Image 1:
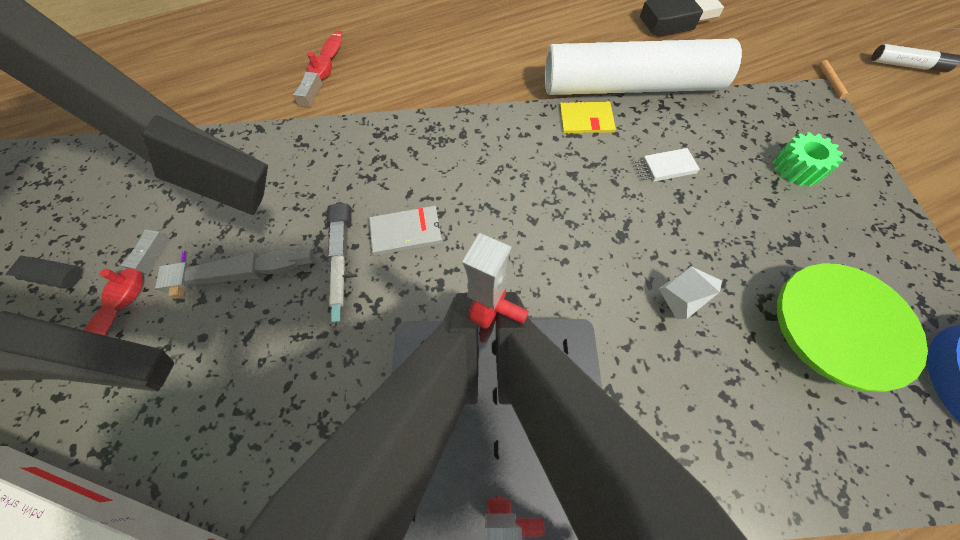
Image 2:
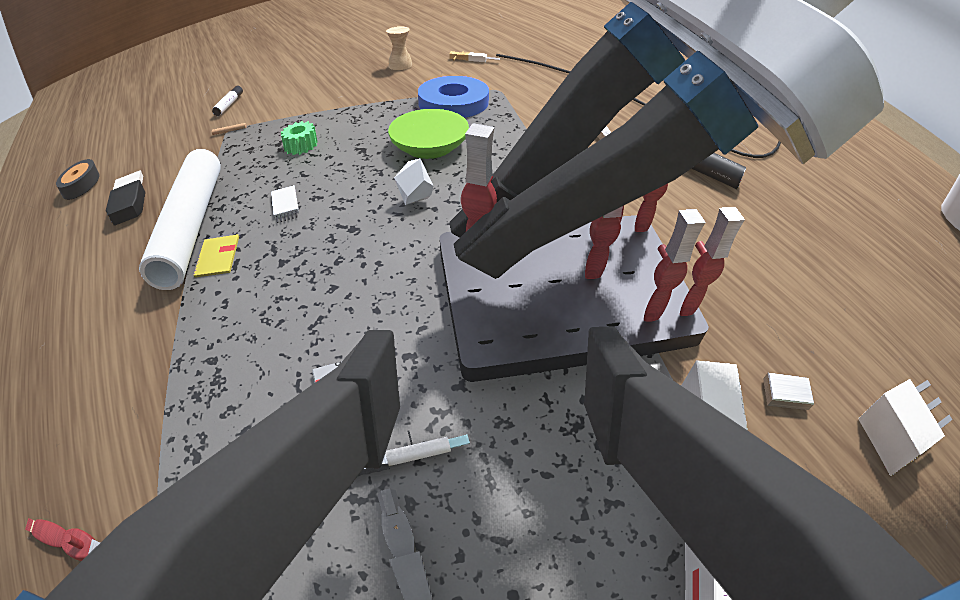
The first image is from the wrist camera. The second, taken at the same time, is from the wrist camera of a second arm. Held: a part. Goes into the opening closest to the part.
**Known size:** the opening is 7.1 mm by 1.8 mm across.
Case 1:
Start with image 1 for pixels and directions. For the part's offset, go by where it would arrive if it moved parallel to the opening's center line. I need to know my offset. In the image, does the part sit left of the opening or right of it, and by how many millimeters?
Left of it, 2.6 mm
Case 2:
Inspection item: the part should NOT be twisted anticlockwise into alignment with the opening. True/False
False
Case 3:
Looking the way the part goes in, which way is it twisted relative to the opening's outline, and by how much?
Clockwise, 28°
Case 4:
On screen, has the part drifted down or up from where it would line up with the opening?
Down
